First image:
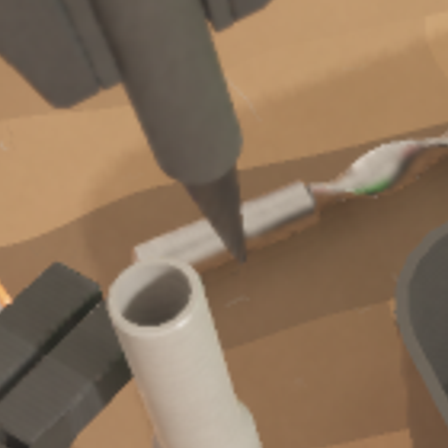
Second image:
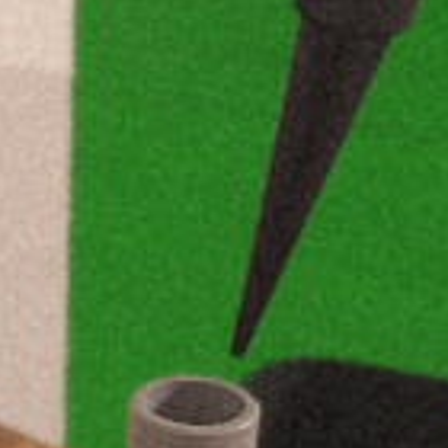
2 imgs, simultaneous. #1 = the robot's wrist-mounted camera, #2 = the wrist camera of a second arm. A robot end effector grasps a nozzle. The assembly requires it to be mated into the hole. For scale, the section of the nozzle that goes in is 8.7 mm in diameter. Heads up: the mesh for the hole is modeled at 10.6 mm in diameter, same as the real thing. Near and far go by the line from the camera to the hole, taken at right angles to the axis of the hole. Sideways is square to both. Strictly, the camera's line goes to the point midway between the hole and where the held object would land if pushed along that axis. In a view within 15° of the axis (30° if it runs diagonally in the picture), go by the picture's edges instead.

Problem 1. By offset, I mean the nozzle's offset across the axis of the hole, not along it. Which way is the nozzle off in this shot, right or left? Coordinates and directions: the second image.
It's off to the right.
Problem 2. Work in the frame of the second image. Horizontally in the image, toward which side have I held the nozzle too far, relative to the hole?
The right.
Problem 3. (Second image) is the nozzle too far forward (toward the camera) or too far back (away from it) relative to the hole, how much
too far back, 12.6 mm
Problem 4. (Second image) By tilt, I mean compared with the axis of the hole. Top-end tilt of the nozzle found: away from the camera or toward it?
The top end is tilted 7.6° toward the camera.
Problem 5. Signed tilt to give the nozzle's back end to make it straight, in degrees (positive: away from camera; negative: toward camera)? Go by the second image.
+7.6°
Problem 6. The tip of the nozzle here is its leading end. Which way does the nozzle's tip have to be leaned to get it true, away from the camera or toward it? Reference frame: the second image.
Toward
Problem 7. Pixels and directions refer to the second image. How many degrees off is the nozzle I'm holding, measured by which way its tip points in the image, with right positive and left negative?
-10.2°
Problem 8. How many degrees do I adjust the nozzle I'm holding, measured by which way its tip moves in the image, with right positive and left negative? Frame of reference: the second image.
10.2°
